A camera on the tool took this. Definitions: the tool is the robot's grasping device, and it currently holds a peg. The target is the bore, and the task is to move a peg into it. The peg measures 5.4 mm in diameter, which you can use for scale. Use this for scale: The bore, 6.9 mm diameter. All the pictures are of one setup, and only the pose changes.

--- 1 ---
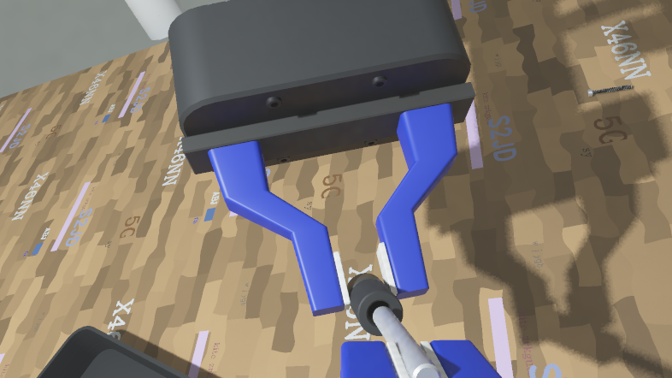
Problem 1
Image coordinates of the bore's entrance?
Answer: (380, 313)

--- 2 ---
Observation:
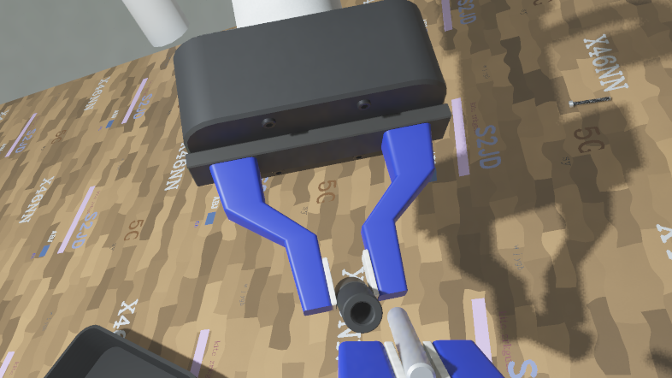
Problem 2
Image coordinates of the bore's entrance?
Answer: (362, 313)

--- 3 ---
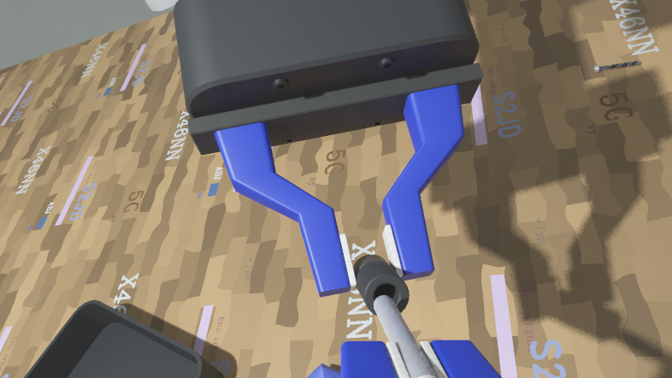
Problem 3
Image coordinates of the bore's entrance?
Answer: (387, 296)

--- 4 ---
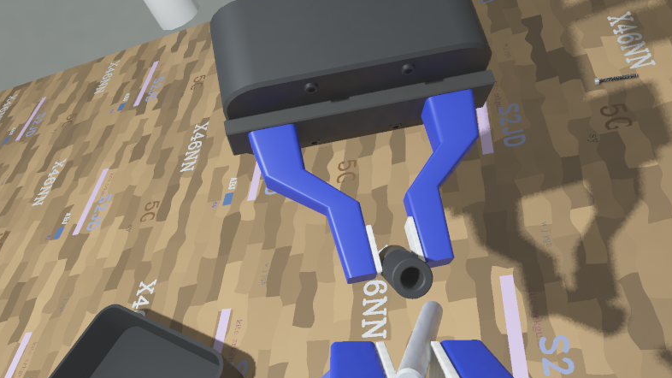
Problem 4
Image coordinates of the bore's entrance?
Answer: (412, 278)

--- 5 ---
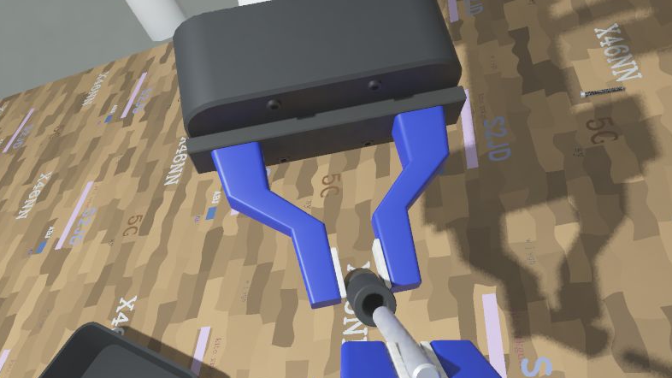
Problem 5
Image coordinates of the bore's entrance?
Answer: (375, 305)
